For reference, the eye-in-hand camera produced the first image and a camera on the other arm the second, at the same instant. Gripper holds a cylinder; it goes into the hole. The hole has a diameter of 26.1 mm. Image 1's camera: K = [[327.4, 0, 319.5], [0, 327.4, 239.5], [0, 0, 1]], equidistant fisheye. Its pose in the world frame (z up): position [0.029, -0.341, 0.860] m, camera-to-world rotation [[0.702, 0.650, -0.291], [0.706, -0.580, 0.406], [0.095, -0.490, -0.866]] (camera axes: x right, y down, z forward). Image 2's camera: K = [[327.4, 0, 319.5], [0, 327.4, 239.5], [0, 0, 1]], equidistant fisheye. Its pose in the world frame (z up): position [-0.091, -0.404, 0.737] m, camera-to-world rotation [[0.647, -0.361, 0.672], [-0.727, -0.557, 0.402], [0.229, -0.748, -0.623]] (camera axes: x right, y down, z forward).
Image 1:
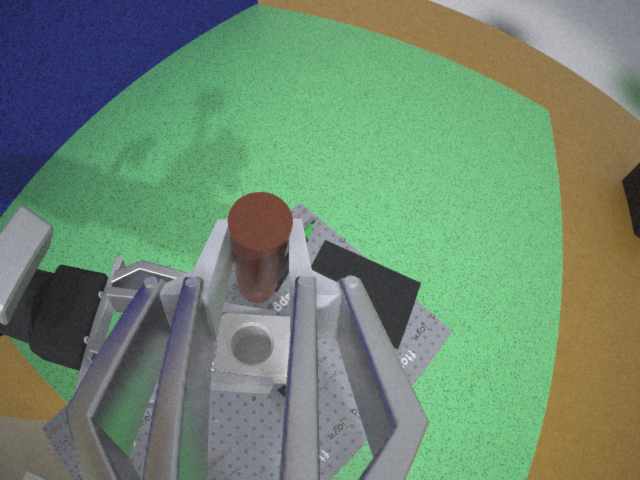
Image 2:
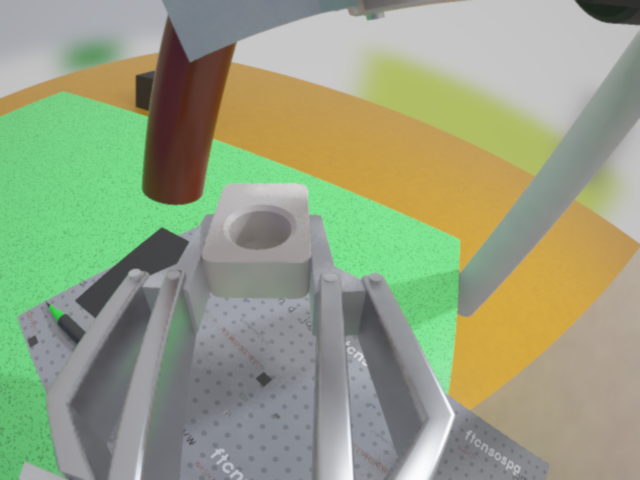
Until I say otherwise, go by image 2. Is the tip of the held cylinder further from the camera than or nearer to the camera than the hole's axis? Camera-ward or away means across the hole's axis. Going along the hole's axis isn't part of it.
Further
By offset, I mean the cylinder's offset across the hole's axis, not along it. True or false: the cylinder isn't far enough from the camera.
False
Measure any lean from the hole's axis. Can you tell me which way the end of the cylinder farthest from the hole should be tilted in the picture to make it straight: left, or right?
Left
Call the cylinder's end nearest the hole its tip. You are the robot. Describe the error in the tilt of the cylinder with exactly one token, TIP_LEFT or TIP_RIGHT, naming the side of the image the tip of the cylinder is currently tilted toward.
TIP_LEFT
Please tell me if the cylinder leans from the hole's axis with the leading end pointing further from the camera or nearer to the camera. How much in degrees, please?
1° nearer
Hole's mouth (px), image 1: [250, 343]
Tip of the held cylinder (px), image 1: [256, 283]
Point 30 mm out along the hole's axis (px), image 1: [246, 324]
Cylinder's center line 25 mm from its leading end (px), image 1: [257, 271]
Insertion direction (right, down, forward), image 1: [-0.10, 0.63, 0.77]
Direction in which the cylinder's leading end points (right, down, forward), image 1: [-0.19, 0.39, 0.90]
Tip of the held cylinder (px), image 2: [172, 188]
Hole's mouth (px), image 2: [259, 225]
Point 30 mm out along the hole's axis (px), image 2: [256, 157]
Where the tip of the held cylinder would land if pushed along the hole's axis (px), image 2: [179, 221]
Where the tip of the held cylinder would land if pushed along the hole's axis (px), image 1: [258, 296]
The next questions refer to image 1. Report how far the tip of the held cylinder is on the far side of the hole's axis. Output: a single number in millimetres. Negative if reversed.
33.5
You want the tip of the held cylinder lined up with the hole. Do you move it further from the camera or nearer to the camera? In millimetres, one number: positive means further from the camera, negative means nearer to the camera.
-33.5
